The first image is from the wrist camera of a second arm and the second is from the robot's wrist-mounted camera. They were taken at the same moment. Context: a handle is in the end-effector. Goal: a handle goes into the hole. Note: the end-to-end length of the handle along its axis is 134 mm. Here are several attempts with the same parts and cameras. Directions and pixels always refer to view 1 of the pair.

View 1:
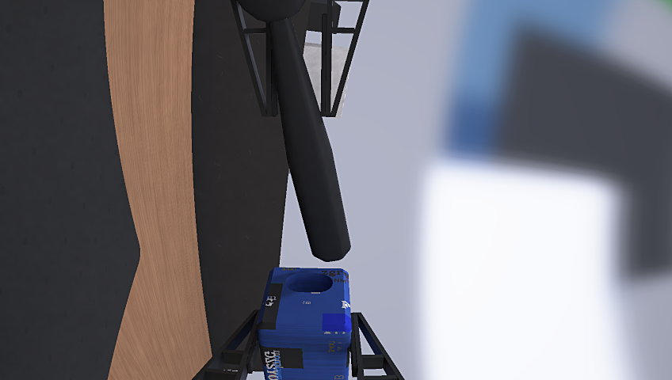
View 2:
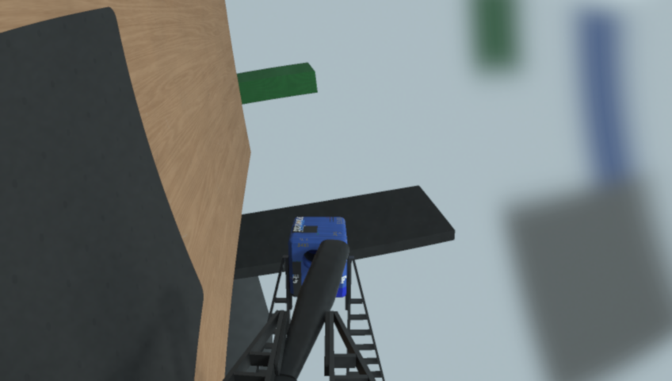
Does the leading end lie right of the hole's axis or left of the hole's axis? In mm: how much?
9.6 mm right
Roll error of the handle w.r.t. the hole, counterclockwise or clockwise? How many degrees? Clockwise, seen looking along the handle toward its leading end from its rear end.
0 degrees
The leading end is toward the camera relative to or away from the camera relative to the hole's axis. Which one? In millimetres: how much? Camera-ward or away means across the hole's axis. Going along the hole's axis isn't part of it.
11.3 mm away
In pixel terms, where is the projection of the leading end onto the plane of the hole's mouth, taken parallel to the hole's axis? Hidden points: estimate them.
[332, 266]

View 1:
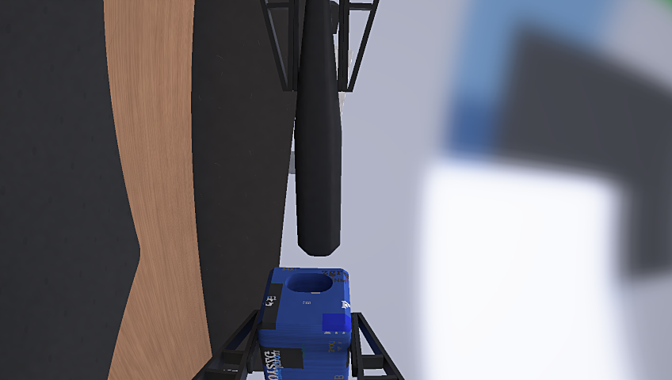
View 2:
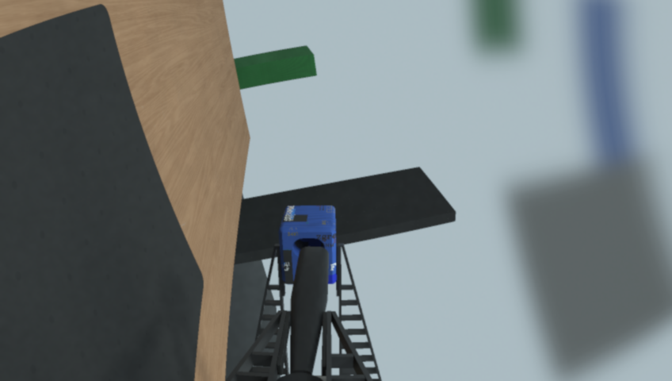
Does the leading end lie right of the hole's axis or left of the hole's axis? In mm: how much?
4.0 mm right
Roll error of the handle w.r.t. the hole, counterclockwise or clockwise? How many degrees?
1 degree clockwise
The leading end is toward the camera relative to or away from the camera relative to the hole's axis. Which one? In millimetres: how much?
3.5 mm away
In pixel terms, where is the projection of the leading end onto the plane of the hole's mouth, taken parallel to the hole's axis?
[319, 277]

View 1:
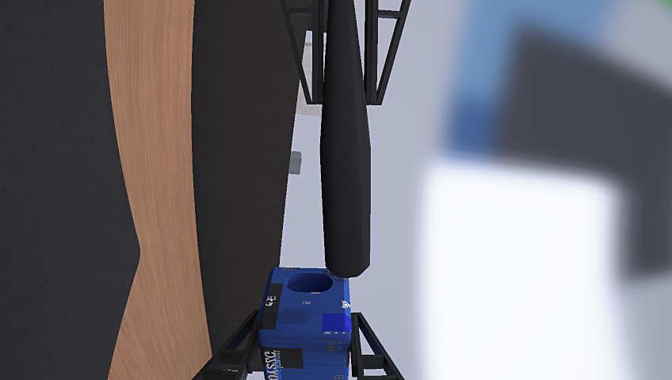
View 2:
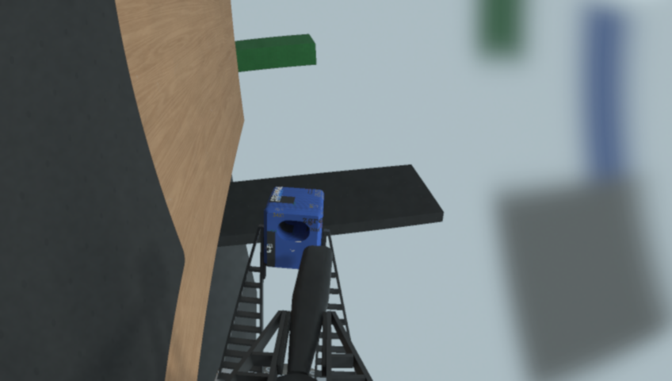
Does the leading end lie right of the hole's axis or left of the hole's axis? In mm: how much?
14.6 mm right
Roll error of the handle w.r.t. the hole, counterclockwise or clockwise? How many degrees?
4 degrees counterclockwise
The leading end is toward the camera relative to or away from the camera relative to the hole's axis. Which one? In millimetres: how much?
6.4 mm toward
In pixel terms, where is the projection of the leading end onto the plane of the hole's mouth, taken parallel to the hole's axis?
[347, 292]

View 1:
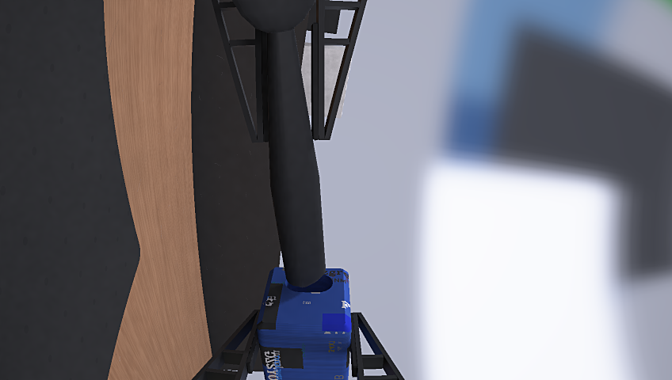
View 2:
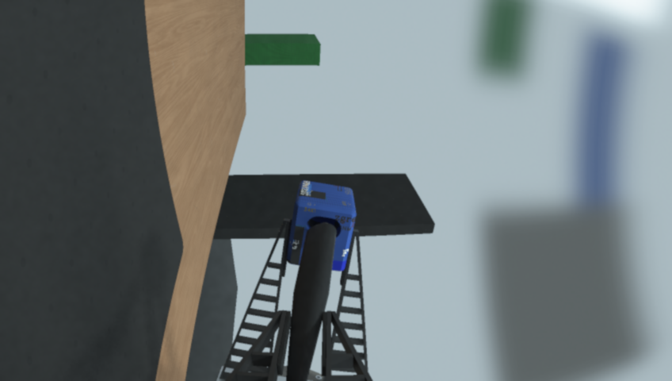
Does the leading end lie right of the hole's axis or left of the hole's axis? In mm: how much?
0.8 mm left
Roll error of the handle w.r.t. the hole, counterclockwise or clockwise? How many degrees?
34 degrees counterclockwise
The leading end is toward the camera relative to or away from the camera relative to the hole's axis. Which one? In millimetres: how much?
0.4 mm away
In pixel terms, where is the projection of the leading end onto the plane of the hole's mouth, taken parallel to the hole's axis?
[306, 281]
